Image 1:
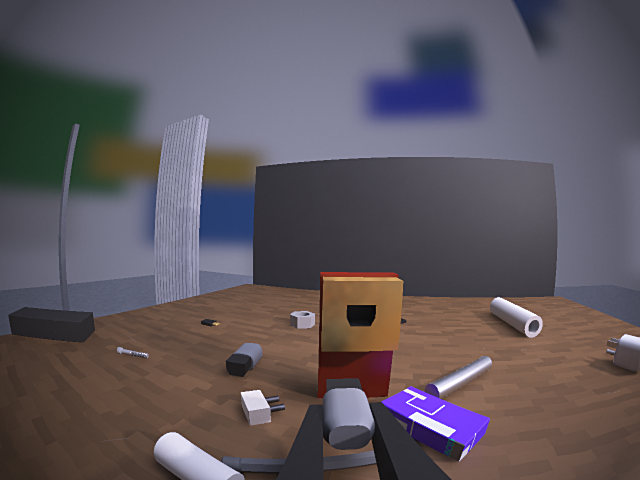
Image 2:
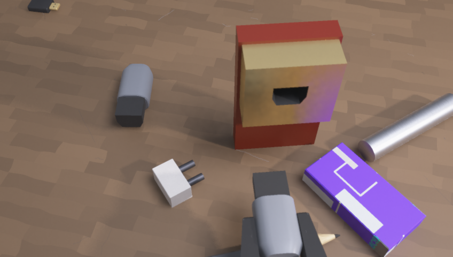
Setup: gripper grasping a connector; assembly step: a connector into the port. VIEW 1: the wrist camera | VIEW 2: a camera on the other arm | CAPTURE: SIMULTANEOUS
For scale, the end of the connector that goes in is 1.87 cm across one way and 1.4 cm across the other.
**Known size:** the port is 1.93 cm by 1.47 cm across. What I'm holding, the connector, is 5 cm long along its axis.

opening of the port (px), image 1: (361, 315)
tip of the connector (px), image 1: (342, 388)
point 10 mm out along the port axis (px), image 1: (363, 320)
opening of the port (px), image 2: (289, 96)
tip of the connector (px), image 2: (268, 178)
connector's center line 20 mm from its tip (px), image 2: (273, 208)
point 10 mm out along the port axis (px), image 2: (292, 110)
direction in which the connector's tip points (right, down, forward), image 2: [-0.07, -0.75, 0.66]
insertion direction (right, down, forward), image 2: [-0.09, -0.80, 0.60]
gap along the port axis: 29 mm
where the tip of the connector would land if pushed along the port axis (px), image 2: (261, 138)
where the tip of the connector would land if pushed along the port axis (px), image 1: (339, 367)
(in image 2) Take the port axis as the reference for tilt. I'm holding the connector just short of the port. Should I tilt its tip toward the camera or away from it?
Toward the camera.
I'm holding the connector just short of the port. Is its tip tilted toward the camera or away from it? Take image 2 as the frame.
Away from the camera.
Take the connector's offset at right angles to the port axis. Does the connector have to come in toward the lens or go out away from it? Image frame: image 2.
in
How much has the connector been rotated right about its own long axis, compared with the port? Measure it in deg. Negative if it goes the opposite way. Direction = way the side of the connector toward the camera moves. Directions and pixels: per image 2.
-1
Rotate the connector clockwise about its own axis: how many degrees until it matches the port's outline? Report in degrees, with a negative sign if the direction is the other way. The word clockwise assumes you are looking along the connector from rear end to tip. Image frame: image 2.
+1
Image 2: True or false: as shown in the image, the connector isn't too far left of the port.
False
